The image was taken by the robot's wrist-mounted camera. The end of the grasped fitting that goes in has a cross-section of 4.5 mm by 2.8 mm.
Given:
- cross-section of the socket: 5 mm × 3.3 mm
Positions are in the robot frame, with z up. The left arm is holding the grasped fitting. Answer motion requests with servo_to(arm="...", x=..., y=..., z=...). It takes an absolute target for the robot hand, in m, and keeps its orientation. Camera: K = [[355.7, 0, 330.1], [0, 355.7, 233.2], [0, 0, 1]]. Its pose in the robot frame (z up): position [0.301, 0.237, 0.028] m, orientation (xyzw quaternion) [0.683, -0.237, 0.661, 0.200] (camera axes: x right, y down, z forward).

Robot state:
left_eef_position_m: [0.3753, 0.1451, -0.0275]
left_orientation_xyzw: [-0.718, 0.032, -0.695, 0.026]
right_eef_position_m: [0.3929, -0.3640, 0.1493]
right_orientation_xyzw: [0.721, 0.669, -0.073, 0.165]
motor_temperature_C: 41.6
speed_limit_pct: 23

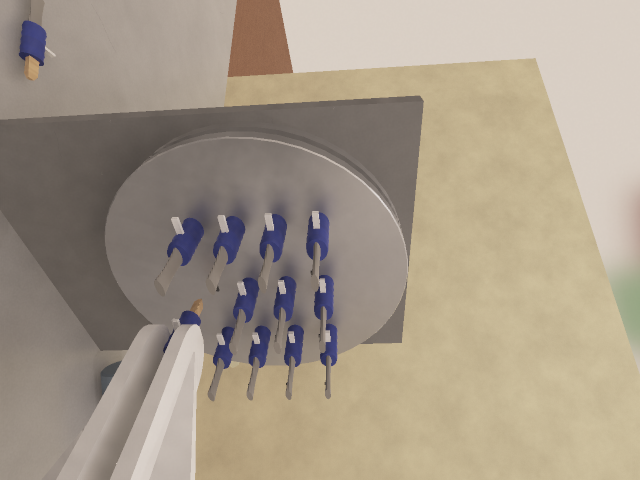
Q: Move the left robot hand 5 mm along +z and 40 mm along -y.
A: servo_to(arm="left", x=0.3753, y=0.1051, z=-0.0225)
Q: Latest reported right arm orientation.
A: [0.721, 0.669, -0.073, 0.165]
